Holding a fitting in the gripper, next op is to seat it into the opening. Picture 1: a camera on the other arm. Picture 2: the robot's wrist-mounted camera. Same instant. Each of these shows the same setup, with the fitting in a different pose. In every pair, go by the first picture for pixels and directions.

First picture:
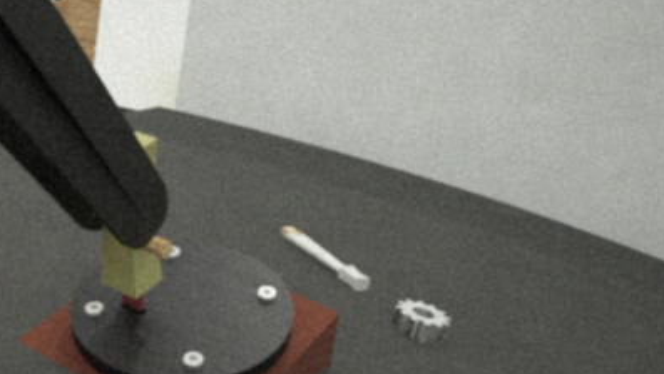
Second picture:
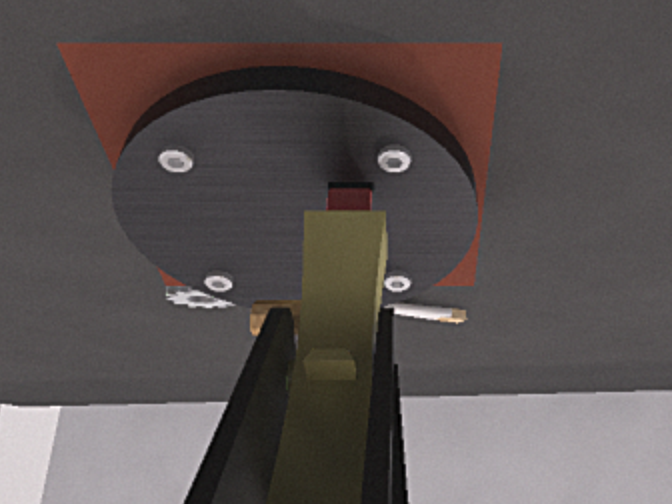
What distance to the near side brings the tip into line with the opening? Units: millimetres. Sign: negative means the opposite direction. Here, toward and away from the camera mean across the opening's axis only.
0
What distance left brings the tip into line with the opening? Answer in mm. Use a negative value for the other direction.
0
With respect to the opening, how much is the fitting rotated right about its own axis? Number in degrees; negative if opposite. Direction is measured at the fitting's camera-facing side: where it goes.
0
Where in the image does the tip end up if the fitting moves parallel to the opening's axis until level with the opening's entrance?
[133, 307]
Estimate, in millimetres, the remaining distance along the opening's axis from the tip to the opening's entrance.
1 mm

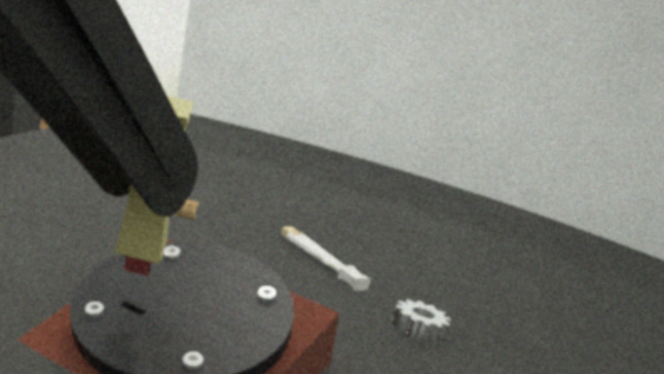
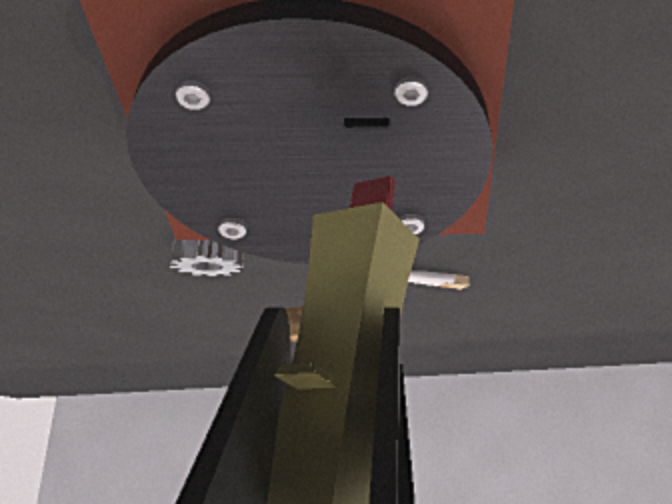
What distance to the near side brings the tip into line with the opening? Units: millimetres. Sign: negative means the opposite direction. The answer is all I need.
4
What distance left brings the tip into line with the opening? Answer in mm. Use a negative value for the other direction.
2
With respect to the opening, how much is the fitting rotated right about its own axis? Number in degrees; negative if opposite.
28
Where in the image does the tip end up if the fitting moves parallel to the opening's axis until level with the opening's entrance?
[137, 299]
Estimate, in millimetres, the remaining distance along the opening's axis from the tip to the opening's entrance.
11 mm

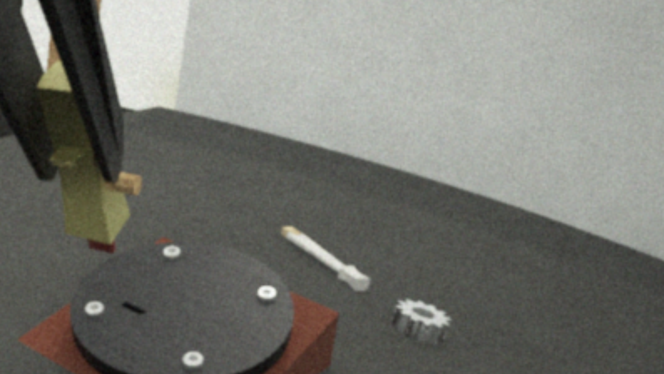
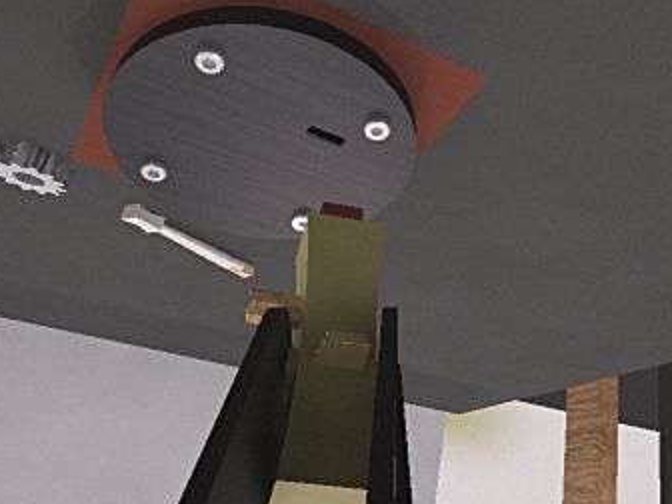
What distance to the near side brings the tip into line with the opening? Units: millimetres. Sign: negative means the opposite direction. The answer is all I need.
-7
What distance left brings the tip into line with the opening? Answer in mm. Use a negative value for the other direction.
-8
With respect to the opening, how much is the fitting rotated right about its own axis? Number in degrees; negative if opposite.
15
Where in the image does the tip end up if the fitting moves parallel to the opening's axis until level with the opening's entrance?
[108, 324]
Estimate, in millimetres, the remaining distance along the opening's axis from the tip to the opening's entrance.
27 mm
